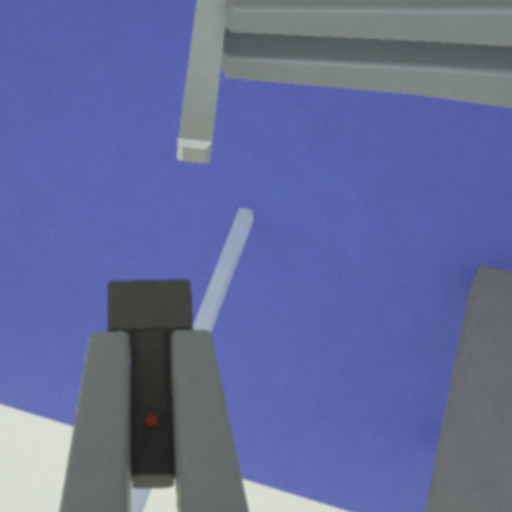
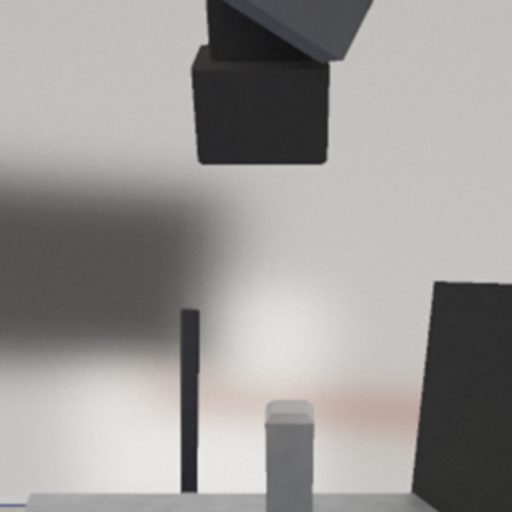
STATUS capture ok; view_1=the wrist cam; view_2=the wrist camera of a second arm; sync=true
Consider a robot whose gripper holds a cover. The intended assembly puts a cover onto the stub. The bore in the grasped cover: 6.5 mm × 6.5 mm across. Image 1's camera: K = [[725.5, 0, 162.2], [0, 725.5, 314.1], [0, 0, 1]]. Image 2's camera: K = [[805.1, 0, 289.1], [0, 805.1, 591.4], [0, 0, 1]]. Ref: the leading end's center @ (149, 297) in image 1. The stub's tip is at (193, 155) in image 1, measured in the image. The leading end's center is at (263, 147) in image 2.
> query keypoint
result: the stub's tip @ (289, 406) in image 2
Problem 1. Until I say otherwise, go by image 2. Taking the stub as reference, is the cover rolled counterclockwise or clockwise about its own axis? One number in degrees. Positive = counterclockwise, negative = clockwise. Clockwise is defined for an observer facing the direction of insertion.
0.0
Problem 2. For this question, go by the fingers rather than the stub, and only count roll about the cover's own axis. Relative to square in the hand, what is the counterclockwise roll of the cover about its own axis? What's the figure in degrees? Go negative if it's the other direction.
0.0
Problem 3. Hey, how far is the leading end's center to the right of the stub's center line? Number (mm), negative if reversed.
-2.7
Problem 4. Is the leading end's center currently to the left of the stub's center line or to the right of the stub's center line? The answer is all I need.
left
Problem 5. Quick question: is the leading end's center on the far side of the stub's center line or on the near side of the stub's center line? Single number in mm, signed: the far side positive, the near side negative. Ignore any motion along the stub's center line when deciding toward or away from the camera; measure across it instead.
4.5
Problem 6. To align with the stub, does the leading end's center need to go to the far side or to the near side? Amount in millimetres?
near side, 4.5 mm
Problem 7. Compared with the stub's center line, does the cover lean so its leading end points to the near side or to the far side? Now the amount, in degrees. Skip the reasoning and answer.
far side, 8.3°
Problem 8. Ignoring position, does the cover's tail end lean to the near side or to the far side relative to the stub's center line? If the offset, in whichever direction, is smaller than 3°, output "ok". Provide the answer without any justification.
near side
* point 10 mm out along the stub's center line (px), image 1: (187, 202)
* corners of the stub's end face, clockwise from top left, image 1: (182, 146), (205, 149), (204, 163), (181, 160)
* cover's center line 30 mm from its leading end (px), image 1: (153, 477)
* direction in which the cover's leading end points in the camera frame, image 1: [-0.03, -0.91, 0.40]
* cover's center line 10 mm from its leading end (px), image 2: (261, 36)
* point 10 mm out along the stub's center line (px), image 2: (289, 324)
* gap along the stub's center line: 27.5 mm
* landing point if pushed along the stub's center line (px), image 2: (267, 392)
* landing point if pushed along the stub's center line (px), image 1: (168, 161)
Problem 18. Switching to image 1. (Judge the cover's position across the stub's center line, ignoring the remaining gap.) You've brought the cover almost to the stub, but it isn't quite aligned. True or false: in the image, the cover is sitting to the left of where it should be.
True
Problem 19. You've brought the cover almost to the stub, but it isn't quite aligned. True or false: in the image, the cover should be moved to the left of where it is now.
False
